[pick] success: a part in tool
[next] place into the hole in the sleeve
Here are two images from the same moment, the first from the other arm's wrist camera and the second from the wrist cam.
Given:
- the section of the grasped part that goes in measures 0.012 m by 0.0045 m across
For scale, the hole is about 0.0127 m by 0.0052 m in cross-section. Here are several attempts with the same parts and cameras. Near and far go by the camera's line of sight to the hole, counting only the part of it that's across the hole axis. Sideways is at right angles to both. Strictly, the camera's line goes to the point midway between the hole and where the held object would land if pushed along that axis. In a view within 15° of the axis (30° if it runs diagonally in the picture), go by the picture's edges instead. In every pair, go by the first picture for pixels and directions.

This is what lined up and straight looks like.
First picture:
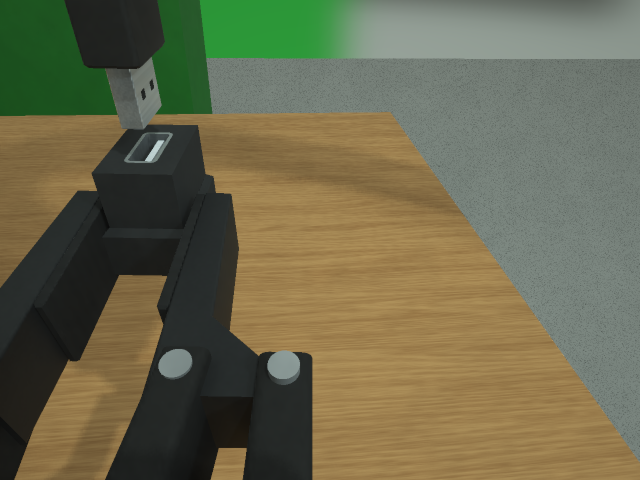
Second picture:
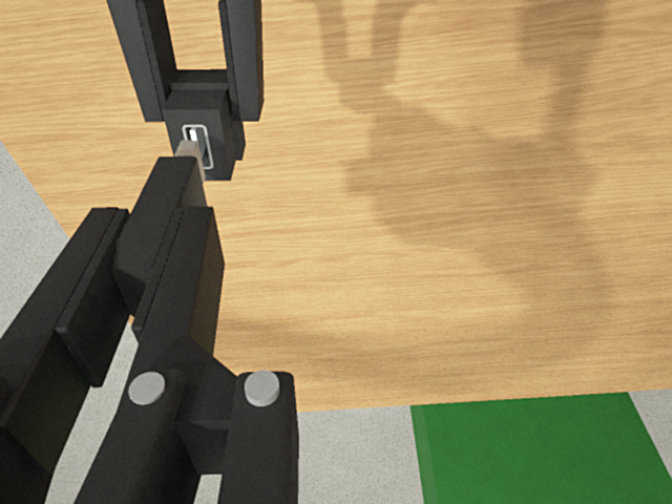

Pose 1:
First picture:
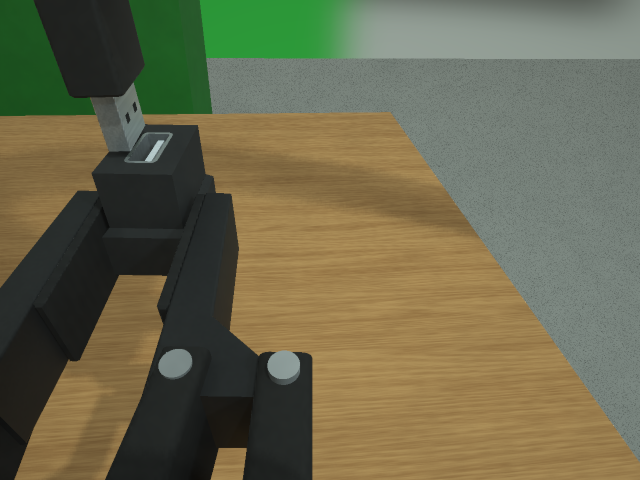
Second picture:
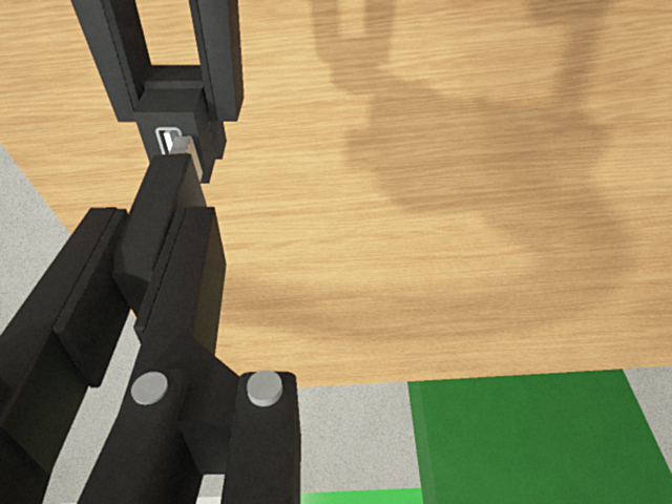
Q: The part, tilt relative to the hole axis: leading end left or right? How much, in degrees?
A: Right, 2°

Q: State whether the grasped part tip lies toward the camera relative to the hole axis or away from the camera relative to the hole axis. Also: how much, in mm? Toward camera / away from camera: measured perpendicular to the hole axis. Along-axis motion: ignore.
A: Away, 2.4 mm

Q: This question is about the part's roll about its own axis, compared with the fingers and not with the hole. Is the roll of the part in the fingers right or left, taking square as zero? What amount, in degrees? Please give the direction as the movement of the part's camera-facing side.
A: Right, 3°

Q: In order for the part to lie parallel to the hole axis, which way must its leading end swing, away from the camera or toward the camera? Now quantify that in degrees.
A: Toward, 1°

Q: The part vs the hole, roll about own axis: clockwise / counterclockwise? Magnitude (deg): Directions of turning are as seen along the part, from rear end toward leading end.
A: Counterclockwise, 3°

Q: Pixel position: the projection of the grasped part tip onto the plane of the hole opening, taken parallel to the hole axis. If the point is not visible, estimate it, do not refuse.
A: [129, 145]

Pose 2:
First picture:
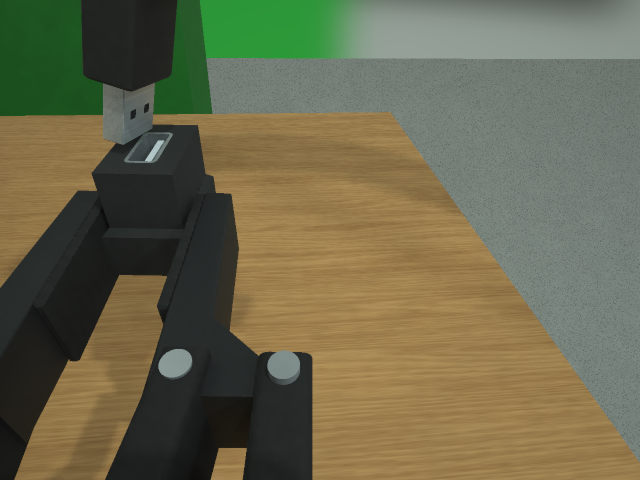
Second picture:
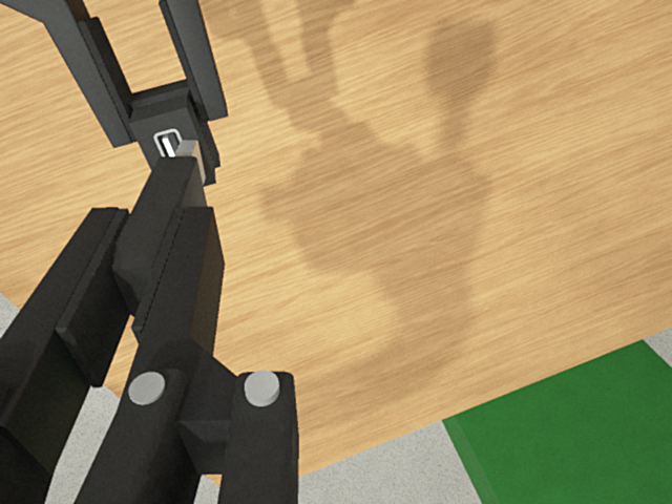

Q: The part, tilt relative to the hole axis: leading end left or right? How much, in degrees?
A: Left, 15°

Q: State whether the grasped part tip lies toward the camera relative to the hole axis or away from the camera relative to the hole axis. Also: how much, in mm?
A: Away, 3.6 mm

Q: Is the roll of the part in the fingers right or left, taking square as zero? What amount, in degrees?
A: 0°

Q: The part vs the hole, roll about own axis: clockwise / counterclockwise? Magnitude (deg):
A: Clockwise, 11°

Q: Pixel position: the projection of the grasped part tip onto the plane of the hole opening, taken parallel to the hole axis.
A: [131, 142]

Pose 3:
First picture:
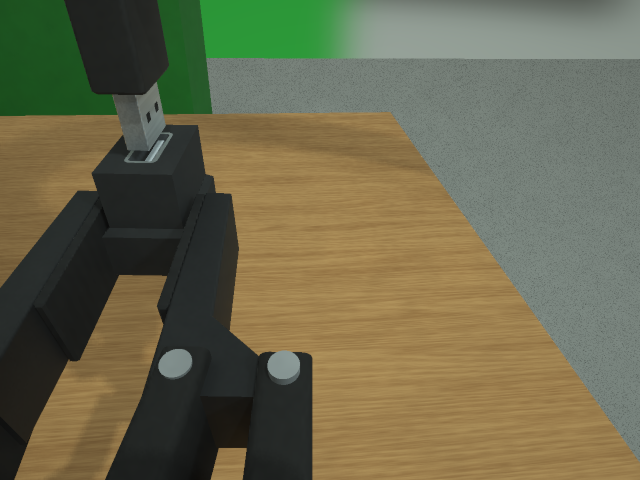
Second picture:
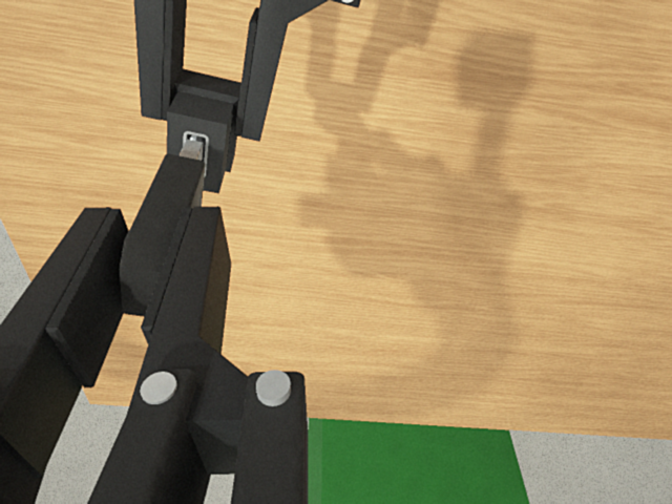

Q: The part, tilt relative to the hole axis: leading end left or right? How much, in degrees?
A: 0°

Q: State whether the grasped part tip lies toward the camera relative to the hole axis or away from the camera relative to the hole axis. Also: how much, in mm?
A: 0.0 mm

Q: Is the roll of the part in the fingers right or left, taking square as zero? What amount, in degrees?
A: Left, 14°

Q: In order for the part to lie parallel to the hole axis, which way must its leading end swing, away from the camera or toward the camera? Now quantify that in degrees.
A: 0°

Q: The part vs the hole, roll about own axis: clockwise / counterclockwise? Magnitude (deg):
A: 0°

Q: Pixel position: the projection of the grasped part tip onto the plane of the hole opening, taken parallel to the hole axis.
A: [149, 146]
